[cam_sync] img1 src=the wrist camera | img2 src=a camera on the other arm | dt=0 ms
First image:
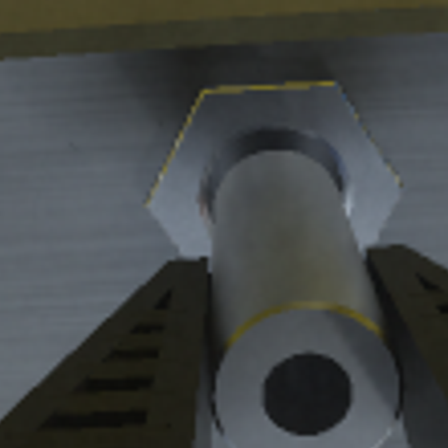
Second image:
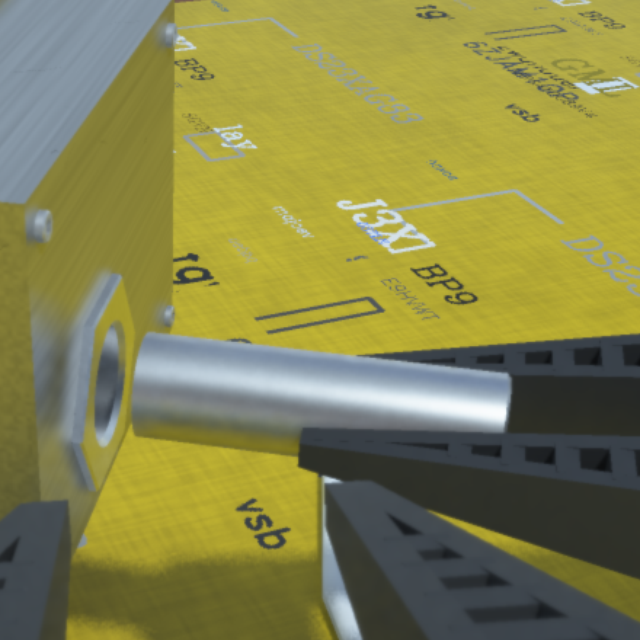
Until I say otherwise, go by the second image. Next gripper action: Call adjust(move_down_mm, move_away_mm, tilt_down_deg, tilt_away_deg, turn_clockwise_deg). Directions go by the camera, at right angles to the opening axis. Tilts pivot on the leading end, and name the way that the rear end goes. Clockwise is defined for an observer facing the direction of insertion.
adjust(0.5, 0.4, 0, 0, 0)
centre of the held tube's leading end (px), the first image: [277, 213]
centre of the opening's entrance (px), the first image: [275, 197]
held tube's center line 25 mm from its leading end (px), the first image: [287, 275]
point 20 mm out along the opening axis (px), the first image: [282, 242]
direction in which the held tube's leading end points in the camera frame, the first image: [-0.06, -0.26, 0.96]
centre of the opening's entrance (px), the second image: [110, 383]
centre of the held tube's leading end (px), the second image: [143, 384]
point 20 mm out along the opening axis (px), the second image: [233, 398]
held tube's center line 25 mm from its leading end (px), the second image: [299, 403]
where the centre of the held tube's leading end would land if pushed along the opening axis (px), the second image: [110, 380]
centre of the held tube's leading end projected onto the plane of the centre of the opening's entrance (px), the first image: [276, 201]
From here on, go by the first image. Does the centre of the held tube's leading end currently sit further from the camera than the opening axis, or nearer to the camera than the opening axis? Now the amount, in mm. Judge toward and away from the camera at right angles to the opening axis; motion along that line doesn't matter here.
further, 1 mm
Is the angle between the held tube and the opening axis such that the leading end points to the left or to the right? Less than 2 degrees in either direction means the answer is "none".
none
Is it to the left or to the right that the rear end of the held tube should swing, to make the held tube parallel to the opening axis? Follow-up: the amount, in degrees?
left, 0.1 degrees
